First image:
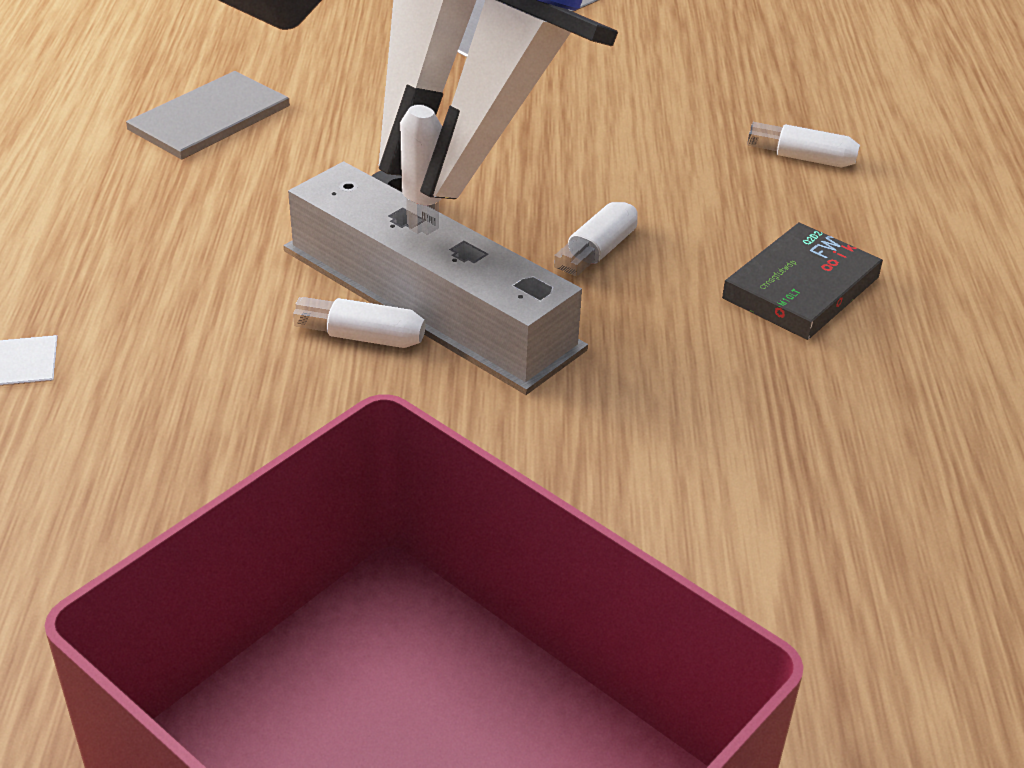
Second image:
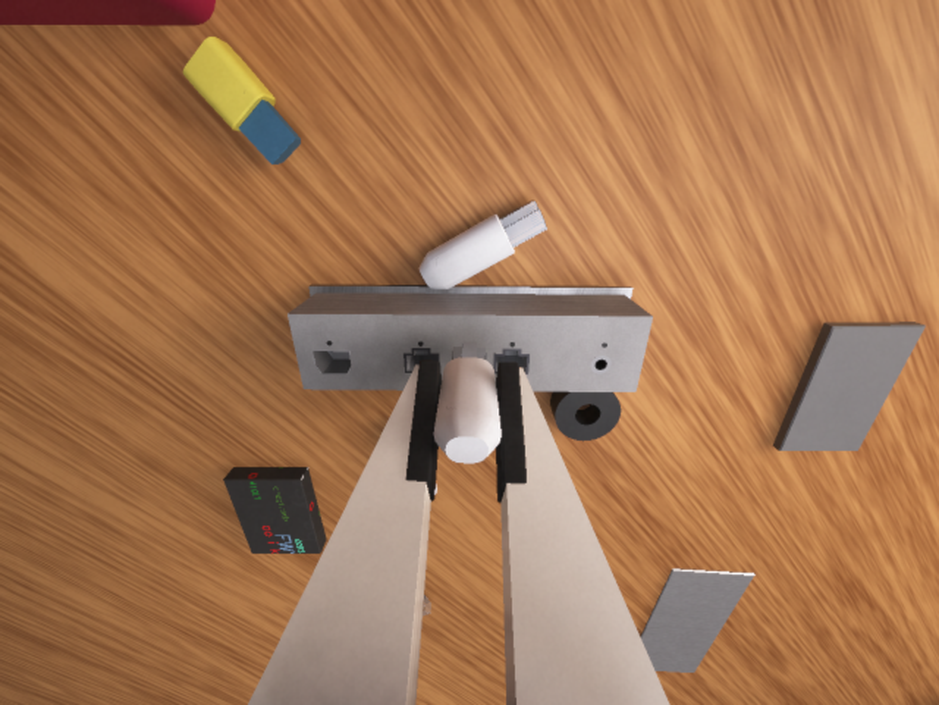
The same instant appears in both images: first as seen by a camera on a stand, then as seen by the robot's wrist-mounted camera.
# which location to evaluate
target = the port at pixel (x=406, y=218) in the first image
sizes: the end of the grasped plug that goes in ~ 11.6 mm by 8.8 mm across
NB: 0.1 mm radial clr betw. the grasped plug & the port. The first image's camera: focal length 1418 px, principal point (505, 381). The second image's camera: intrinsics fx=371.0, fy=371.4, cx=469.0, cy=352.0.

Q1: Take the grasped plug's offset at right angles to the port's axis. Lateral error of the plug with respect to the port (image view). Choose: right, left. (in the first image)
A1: Right
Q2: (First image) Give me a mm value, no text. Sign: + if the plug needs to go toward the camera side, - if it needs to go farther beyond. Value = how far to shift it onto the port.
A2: -16.7
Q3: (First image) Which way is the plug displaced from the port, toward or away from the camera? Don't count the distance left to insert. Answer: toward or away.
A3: toward
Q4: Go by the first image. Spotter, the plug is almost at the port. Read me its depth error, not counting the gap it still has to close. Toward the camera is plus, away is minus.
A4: +16.7 mm
